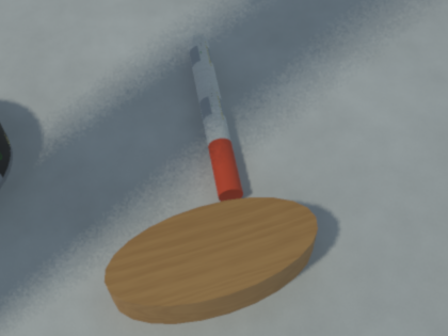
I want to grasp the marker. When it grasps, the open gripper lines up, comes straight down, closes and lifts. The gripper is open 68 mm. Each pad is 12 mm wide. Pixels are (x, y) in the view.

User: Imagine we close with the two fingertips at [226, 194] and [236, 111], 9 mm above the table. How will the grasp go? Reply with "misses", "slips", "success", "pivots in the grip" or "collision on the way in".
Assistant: collision on the way in
